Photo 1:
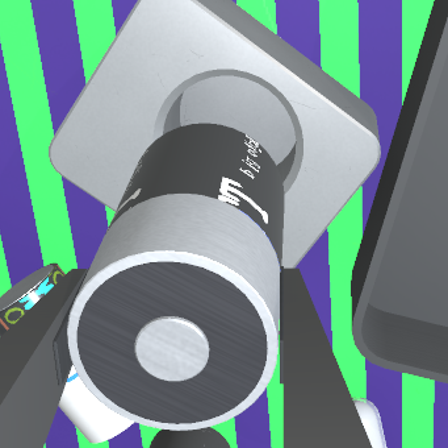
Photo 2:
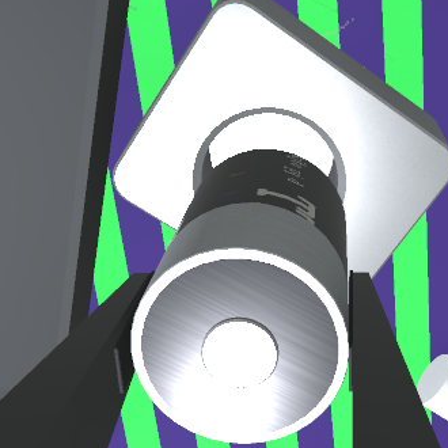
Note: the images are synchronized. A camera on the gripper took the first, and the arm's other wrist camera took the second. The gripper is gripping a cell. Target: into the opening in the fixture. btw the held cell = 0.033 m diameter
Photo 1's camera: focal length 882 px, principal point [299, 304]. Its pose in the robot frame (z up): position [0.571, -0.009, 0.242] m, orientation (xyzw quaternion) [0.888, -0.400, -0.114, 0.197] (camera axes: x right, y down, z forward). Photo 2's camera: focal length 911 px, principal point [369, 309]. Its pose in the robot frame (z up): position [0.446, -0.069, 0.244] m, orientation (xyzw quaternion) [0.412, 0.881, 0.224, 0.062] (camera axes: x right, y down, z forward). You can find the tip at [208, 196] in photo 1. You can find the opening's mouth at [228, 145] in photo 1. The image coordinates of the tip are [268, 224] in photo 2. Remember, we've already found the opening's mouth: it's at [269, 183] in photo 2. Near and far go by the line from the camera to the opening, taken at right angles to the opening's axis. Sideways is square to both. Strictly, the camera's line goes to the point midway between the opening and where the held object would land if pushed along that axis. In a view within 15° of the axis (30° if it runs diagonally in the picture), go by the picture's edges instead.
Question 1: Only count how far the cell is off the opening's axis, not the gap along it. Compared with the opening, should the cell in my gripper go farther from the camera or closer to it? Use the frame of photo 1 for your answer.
It should go closer to the camera.

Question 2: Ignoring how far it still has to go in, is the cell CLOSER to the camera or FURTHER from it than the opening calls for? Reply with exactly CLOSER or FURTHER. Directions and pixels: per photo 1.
FURTHER

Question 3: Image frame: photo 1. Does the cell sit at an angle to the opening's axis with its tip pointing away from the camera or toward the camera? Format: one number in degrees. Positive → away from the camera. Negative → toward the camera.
-2

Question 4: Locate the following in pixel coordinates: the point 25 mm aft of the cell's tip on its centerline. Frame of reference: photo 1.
[196, 246]

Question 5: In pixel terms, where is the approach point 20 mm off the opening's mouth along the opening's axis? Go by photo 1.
[217, 170]

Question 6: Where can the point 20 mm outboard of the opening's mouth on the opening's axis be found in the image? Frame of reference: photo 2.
[268, 211]

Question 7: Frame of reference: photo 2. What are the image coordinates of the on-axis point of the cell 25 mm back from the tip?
[259, 266]

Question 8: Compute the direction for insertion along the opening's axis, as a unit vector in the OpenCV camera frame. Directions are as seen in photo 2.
[-0.08, -0.45, 0.89]

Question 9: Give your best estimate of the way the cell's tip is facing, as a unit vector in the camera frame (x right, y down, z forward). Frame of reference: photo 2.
[-0.03, -0.40, 0.92]

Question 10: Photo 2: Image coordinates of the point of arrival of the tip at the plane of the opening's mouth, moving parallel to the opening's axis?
[271, 176]

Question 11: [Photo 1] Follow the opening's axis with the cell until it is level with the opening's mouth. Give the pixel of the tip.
[226, 152]
